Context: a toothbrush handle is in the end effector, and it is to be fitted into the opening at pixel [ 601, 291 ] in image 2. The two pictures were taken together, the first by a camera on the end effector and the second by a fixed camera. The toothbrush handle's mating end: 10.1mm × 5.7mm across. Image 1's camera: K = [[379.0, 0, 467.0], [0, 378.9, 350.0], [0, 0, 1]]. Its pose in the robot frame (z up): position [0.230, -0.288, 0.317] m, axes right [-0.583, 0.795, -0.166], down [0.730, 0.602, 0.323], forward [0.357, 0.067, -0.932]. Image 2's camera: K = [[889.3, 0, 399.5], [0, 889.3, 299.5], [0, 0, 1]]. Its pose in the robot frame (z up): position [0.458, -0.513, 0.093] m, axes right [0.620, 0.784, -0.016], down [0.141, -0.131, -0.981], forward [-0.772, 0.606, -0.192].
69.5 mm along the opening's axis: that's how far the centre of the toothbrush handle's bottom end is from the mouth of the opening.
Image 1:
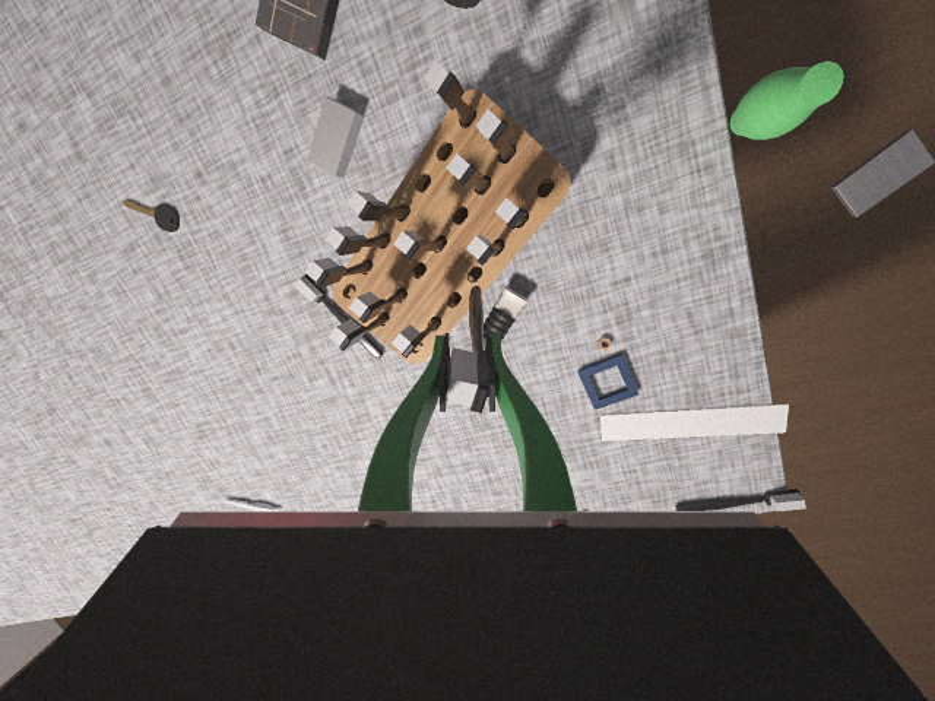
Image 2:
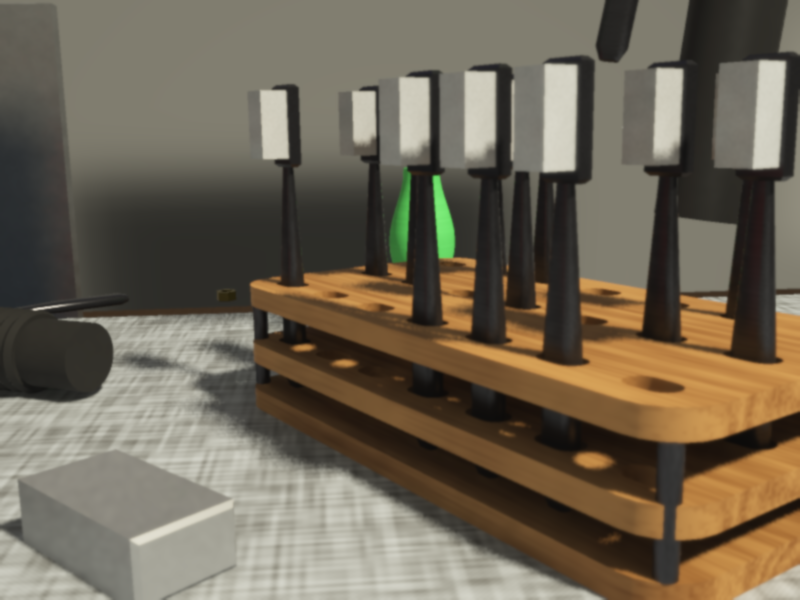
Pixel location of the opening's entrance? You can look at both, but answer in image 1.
[474, 274]
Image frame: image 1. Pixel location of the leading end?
[475, 291]
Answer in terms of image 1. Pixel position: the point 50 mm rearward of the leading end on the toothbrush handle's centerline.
[477, 332]
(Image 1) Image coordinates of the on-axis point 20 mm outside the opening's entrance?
[470, 278]
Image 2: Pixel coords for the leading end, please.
[608, 60]
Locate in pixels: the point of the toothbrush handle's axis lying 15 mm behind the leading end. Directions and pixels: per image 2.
[619, 11]
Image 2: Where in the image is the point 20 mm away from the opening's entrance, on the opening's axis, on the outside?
[603, 226]
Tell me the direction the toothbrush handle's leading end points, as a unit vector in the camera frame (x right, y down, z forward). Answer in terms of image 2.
[-0.20, 0.98, 0.08]
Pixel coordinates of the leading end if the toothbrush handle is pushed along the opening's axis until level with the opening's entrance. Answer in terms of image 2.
[602, 285]
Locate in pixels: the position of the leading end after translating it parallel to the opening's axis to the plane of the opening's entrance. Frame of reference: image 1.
[489, 274]
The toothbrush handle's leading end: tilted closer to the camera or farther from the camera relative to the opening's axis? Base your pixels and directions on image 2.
Closer
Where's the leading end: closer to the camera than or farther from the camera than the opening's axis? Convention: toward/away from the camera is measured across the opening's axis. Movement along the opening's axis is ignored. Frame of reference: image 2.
Farther
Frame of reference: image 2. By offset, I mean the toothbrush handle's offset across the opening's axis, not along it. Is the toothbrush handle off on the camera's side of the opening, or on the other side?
the other side
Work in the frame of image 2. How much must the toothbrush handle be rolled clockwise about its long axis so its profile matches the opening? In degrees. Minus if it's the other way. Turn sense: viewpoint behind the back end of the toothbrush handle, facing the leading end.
+24
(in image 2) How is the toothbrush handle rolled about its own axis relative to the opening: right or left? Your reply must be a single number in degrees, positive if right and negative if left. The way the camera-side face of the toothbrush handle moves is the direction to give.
+24
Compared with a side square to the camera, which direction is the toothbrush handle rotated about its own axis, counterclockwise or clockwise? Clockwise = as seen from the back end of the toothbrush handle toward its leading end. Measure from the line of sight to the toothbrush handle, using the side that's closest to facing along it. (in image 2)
Clockwise
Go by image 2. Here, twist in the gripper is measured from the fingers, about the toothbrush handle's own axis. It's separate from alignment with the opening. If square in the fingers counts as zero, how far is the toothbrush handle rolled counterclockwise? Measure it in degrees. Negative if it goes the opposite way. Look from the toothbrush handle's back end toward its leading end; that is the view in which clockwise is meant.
-15
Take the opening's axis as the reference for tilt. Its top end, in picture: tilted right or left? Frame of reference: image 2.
right
